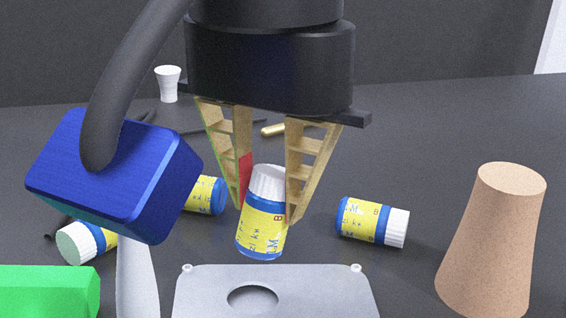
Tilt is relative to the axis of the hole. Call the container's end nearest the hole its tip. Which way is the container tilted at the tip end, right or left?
Left

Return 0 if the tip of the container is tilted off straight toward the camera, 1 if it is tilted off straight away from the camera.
0

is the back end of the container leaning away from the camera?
yes

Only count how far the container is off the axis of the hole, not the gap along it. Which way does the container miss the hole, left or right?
right

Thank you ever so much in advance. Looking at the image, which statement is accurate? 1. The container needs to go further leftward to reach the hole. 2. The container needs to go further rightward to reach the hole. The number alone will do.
1

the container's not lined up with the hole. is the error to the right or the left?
to the right
